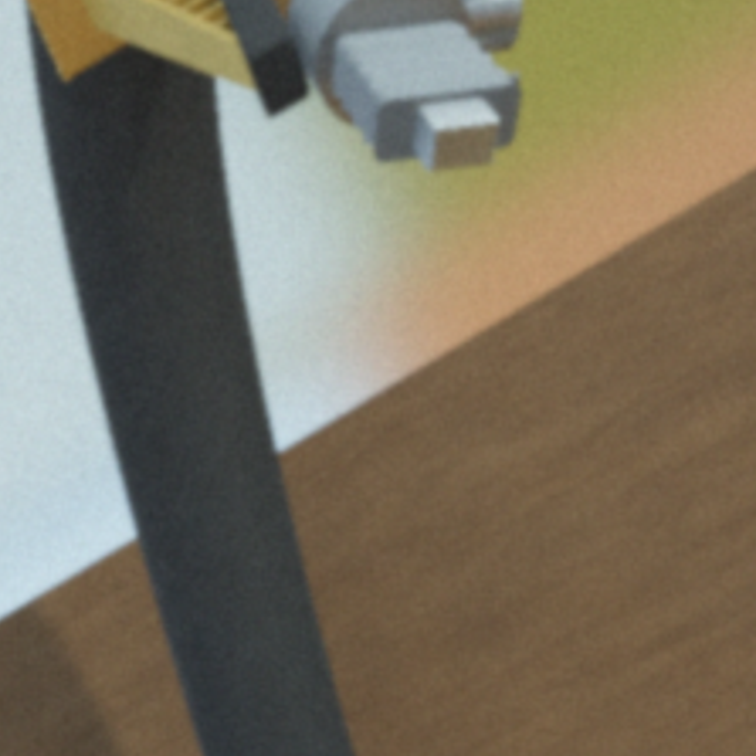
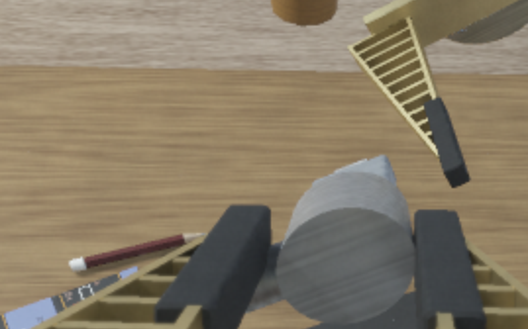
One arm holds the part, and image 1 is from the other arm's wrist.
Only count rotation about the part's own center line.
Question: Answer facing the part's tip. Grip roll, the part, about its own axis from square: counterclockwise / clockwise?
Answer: Clockwise
